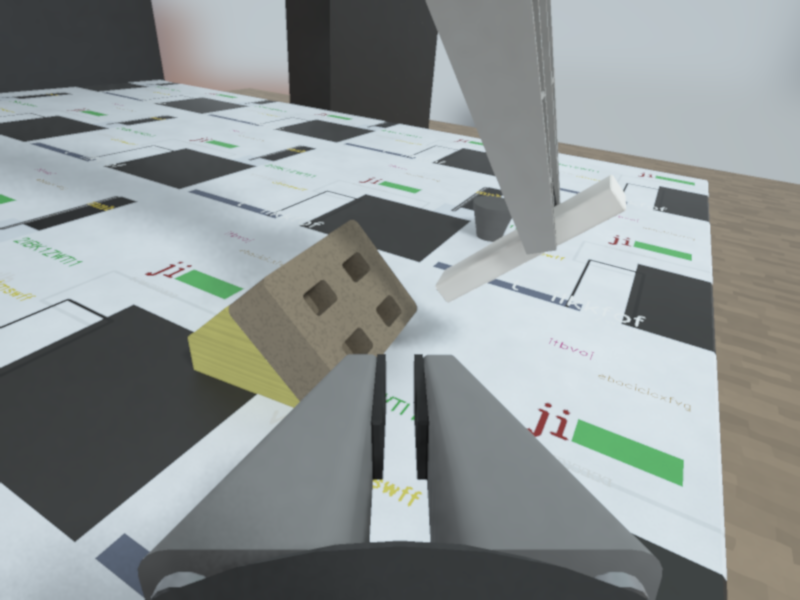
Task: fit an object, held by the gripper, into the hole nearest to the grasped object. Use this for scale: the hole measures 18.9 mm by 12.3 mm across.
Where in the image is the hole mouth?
(389, 310)
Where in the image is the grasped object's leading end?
(445, 286)
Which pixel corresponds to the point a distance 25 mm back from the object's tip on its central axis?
(488, 263)
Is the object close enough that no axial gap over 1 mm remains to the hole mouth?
No
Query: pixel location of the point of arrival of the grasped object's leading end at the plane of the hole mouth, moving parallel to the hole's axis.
(392, 315)
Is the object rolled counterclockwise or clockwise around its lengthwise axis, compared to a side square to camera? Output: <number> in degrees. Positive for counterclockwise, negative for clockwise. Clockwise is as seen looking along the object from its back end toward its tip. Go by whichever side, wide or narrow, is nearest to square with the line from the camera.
17
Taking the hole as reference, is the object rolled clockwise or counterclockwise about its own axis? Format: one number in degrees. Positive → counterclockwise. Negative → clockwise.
4
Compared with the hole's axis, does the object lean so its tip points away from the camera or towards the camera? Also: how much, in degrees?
0 degrees
